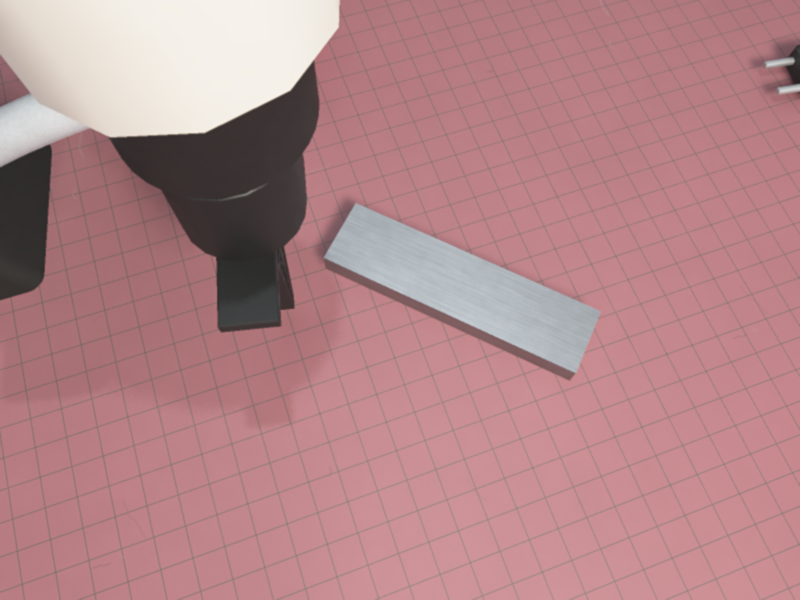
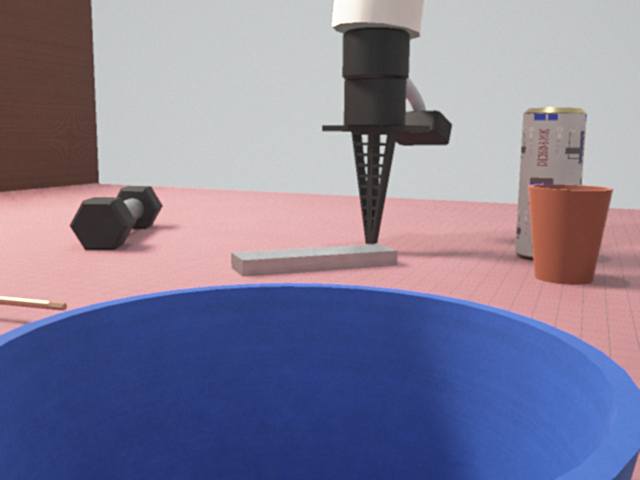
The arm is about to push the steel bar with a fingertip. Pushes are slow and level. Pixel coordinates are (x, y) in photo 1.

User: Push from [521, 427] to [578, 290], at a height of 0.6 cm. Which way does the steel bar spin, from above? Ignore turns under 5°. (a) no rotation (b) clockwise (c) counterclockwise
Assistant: c
